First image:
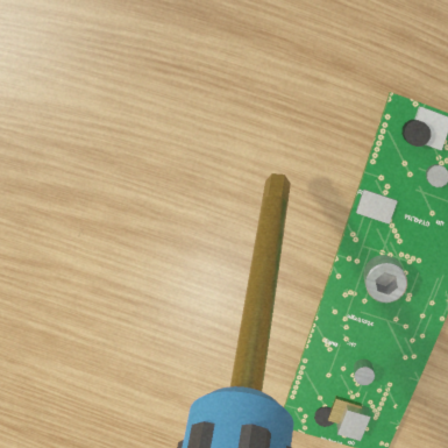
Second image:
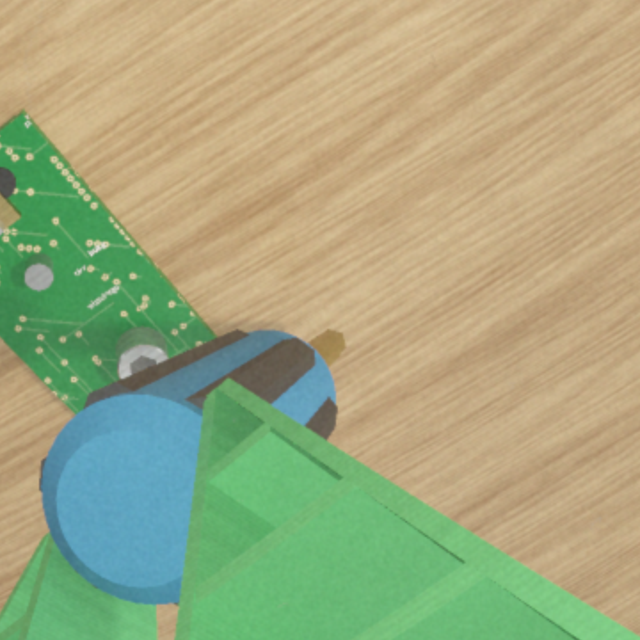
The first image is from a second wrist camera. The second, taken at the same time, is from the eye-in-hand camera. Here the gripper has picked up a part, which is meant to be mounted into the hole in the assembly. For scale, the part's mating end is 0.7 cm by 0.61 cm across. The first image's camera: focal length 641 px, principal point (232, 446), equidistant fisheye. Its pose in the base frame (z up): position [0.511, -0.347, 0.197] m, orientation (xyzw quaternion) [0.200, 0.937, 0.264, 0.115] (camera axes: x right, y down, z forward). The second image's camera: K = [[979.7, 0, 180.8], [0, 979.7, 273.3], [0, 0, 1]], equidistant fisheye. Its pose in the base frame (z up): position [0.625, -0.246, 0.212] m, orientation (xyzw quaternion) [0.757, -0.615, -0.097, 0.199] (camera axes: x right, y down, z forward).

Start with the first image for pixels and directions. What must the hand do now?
Swing the part's rear end 2.7 degrees right and 31.1 degrees up in the image, pivoting on its tip. Turn it 11.8 degrees clockwise, as seen from its rear end. Shift the part 33 mm right and 30 mm down in the image. Then push it straight in.
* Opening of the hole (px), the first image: (386, 283)
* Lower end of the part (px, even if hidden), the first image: (278, 181)
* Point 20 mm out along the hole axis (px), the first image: (394, 306)
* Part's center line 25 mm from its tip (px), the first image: (268, 244)
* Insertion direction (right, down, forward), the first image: [0.11, -0.54, 0.83]
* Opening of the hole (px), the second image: (143, 368)
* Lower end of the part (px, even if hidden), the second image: (332, 343)
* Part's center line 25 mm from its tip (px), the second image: (316, 357)
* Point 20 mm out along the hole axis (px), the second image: (149, 415)
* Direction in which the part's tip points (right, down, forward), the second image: [0.29, -0.05, 0.96]
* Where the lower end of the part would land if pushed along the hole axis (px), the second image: (328, 334)
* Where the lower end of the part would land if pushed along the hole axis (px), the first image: (278, 178)
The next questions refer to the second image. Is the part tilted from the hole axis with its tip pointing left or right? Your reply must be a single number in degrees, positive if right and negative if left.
+14.9
